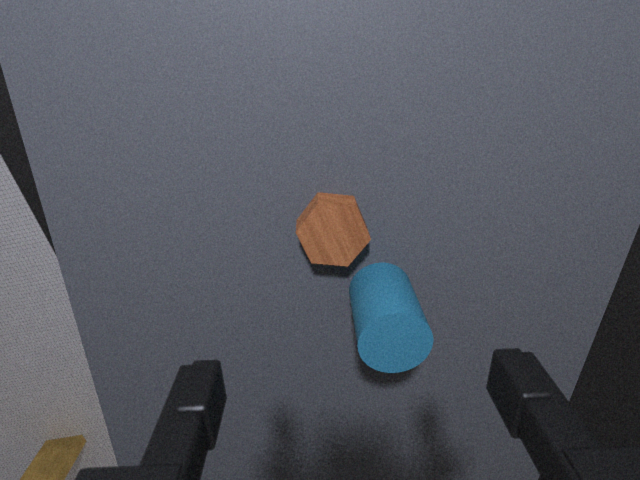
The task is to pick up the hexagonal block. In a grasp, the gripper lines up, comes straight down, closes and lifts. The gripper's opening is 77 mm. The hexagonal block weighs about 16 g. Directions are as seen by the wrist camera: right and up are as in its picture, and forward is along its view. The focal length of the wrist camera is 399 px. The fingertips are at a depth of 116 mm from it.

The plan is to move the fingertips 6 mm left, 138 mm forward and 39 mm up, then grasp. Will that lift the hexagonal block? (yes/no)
yes

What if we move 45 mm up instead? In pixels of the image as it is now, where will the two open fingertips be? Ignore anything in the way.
(224, 225) and (488, 215)

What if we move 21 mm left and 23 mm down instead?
(150, 460) and (415, 449)

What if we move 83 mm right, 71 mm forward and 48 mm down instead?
(437, 428) and (601, 422)

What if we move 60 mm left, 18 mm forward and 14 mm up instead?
(57, 319) and (286, 310)

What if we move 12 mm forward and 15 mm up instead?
(233, 317) and (473, 308)

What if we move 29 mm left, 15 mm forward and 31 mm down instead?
(146, 458) and (381, 449)
